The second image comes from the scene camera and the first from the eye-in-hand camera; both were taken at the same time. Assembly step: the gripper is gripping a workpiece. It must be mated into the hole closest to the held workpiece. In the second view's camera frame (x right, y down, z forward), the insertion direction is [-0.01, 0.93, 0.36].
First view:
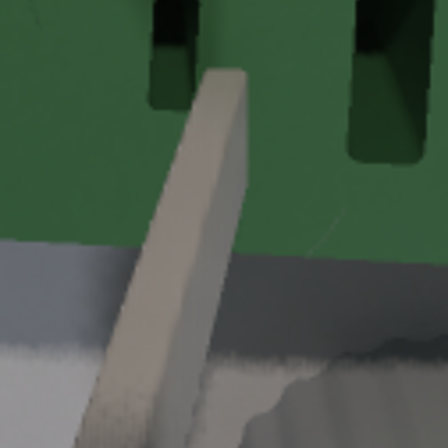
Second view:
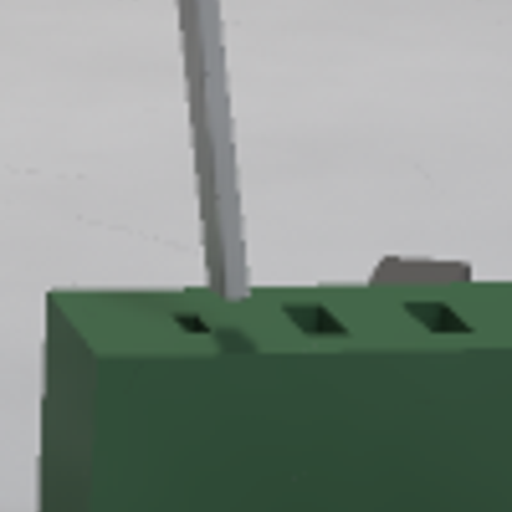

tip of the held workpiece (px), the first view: (225, 128)
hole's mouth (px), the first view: (173, 52)
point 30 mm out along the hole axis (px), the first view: (190, 217)
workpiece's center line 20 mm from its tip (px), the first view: (198, 222)
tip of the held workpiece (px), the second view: (229, 293)
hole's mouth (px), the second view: (191, 322)
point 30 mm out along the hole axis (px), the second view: (204, 97)
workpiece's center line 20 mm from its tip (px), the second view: (213, 142)
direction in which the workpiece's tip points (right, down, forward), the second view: [0.15, 0.94, 0.31]
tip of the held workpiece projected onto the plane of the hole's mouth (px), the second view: (227, 330)
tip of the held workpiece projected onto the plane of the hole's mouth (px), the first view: (221, 104)
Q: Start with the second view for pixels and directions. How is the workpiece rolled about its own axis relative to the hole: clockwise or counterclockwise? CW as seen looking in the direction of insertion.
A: counterclockwise
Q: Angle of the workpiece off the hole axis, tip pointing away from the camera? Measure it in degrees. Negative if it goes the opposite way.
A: -1
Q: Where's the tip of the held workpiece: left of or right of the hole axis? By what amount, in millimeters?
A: 4.7 mm right
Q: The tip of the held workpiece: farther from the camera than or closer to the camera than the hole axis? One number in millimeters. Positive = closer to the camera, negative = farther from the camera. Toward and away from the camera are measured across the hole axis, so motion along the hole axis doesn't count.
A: 2.8
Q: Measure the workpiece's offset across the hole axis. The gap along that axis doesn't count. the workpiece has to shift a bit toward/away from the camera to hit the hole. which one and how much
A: away, 2.8 mm
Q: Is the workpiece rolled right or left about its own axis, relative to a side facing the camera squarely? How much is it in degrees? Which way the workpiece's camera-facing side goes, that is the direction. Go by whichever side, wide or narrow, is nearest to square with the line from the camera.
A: Can't tell exactly from this view: somewhere between 4° left and 31° right. A closer look or another angle would help.
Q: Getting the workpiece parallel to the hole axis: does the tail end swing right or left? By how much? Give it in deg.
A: 9° right
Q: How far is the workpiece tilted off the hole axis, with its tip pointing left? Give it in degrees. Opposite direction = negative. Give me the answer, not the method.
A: -9
